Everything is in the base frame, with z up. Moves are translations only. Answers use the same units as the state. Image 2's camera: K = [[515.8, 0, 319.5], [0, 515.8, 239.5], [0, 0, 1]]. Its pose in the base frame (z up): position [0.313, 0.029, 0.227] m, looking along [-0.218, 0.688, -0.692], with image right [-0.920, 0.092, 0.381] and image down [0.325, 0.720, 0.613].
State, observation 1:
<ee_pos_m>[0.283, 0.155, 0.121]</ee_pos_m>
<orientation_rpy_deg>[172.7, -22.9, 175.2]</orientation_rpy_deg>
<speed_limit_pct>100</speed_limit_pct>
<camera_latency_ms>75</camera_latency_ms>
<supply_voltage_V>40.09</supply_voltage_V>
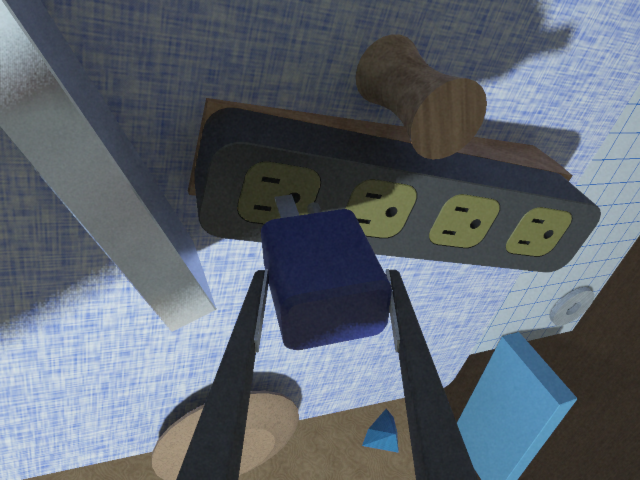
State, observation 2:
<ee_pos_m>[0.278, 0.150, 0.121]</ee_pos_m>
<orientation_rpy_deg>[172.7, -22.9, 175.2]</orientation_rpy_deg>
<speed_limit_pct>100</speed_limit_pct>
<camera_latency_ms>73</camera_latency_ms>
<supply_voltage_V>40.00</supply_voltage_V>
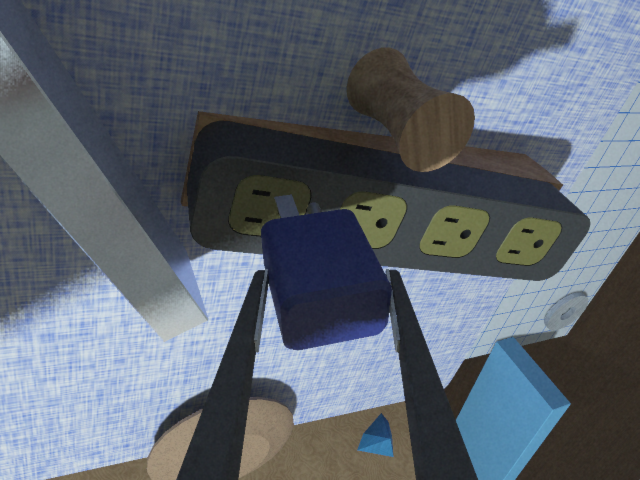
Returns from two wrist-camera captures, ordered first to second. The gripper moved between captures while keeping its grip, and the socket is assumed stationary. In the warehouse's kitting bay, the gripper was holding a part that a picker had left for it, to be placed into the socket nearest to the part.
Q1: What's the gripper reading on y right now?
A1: 0.150 m

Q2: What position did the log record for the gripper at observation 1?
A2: [0.283, 0.155, 0.121]

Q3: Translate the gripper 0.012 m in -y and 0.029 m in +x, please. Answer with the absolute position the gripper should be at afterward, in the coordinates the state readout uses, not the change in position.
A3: [0.307, 0.138, 0.121]
